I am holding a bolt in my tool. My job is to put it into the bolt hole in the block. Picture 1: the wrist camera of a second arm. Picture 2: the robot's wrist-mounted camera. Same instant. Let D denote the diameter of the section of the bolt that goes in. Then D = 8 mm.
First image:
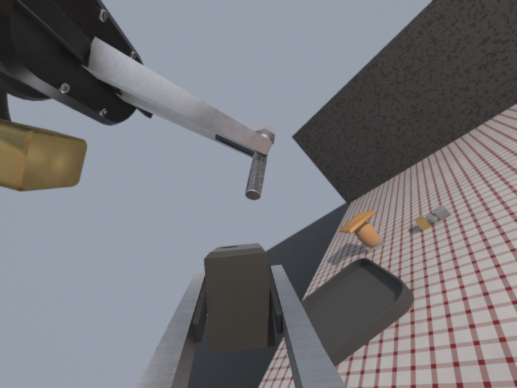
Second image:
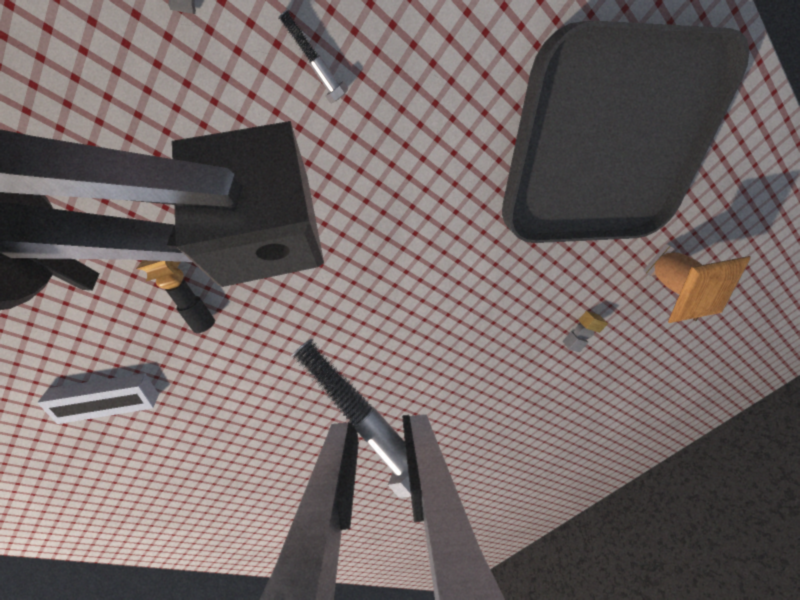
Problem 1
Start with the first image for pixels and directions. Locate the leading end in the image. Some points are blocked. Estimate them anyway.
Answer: [252, 195]
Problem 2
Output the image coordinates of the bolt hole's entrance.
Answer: [229, 247]
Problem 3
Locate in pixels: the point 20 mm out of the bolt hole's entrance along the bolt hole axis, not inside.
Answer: [225, 204]
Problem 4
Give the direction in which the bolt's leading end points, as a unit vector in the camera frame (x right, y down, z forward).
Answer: [-0.15, 0.78, -0.61]
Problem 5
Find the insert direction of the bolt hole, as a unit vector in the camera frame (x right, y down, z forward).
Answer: [0.09, 0.99, -0.14]
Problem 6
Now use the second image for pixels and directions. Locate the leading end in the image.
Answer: [301, 347]
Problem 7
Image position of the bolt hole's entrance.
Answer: [273, 252]
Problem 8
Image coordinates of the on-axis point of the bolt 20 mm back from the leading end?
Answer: [349, 400]
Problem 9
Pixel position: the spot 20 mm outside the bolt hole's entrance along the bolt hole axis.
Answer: [283, 322]
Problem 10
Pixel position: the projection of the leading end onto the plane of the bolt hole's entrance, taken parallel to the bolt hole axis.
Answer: [289, 272]
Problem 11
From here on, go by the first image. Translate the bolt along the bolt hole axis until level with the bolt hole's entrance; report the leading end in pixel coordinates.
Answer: [257, 244]
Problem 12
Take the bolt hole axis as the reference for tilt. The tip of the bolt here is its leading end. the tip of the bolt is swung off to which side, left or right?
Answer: left
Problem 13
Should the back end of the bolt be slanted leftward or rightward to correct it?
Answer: It should be slanted leftward.
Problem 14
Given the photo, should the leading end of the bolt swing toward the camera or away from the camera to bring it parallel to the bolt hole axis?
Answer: Away
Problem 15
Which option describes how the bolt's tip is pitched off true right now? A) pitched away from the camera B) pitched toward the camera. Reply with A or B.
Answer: B
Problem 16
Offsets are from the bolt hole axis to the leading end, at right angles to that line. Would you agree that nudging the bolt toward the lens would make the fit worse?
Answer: No
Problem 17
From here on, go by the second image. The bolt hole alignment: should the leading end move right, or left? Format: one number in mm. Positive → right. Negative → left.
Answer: -3.6
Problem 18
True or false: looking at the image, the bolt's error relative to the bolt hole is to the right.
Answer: True
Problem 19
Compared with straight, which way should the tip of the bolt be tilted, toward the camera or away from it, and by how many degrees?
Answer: Away from the camera, 10°
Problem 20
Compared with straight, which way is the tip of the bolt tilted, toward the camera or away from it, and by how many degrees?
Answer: Toward the camera, 10°
